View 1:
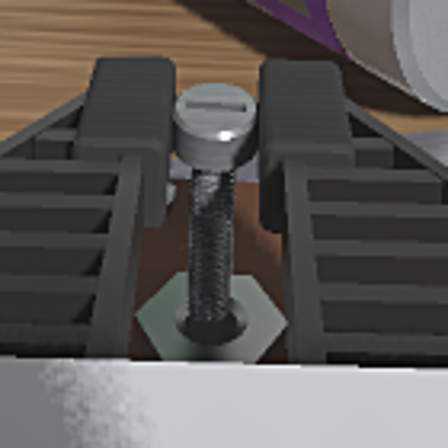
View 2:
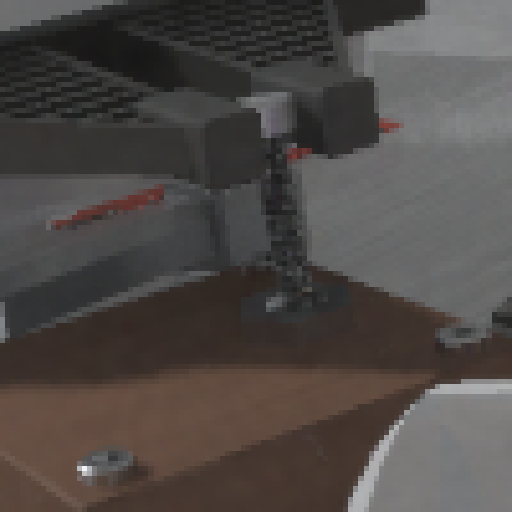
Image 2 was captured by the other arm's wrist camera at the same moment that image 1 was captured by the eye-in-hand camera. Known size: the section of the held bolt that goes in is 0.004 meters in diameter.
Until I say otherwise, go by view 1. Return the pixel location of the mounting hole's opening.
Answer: (211, 318)
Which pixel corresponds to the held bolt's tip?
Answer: (208, 306)
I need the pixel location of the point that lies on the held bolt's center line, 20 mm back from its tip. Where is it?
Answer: (215, 126)
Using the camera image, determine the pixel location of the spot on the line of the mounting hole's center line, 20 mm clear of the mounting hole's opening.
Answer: (216, 126)
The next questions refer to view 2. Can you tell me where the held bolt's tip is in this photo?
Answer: (297, 290)
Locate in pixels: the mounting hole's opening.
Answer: (295, 301)
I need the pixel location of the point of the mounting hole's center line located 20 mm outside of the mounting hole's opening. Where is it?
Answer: (271, 130)
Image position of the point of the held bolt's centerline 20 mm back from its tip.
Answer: (261, 118)
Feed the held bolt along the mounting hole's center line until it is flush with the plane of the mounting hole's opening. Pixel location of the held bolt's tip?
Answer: (298, 300)
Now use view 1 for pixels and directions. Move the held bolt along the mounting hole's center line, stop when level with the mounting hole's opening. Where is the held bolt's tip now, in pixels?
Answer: (207, 317)
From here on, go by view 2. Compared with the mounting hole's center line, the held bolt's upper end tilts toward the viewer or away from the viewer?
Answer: Away
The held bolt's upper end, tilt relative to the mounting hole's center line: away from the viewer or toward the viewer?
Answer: Away
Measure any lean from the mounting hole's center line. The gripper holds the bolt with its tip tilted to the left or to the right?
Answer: The tip is tilted to the right.
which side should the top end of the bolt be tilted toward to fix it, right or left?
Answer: right
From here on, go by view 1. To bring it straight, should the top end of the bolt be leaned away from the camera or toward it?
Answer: Lean it 5 degrees away from the camera.
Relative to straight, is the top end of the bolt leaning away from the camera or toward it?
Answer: It leans 5 degrees toward the camera.
